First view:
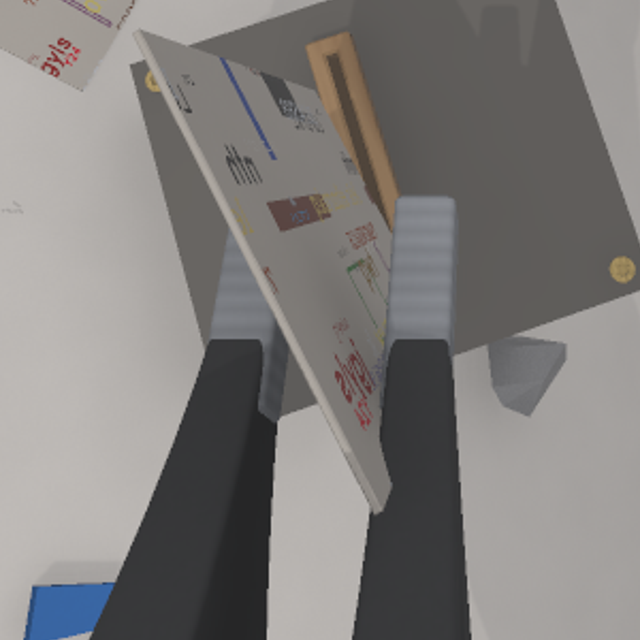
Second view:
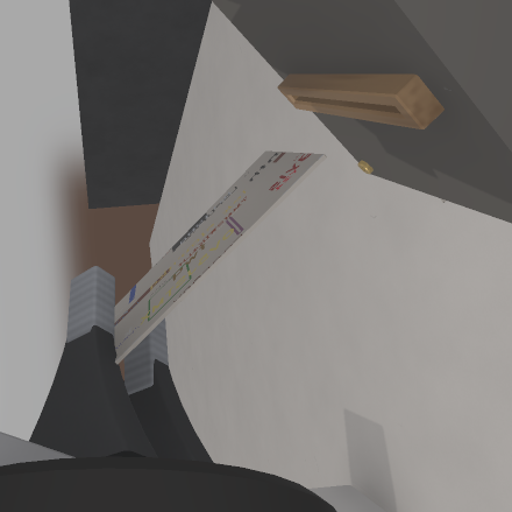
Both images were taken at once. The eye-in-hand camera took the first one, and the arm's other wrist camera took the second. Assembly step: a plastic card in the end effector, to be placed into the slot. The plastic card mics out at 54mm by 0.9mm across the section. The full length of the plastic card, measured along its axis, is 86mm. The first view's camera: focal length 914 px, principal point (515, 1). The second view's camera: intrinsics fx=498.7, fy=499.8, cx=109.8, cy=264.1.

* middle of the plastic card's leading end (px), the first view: (378, 213)
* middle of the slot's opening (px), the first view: (368, 176)
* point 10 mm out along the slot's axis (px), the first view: (360, 177)
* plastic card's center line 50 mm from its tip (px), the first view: (324, 233)
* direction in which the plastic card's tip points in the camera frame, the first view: [0.00, 0.17, 0.99]
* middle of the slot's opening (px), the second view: (333, 104)
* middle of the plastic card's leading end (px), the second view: (290, 152)
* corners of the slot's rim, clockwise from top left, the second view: (288, 96), (394, 108), (402, 116), (293, 102)
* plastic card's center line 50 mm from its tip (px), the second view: (151, 293)
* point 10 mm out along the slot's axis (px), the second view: (304, 134)
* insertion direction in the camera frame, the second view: [0.67, -0.71, -0.23]
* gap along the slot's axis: 16.9 mm
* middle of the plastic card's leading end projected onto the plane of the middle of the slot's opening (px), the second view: (343, 99)
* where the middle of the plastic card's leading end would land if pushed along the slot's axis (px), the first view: (389, 209)

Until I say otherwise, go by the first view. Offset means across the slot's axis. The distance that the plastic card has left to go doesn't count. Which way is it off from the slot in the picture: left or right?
Right

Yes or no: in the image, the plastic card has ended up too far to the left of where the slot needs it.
No

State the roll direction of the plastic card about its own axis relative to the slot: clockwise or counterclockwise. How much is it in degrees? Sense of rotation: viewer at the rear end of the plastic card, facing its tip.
counterclockwise, 11 degrees

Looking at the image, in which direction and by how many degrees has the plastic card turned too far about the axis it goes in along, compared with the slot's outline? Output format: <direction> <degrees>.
counterclockwise 11

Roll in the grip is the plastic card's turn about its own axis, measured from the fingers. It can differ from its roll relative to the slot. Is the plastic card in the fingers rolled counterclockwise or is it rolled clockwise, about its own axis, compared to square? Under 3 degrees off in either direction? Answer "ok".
counterclockwise

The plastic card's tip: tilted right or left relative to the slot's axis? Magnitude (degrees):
0 degrees

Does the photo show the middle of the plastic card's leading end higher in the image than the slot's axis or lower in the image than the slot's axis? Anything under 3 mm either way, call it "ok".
lower

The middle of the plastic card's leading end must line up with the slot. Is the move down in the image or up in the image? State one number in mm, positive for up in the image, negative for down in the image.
6.7
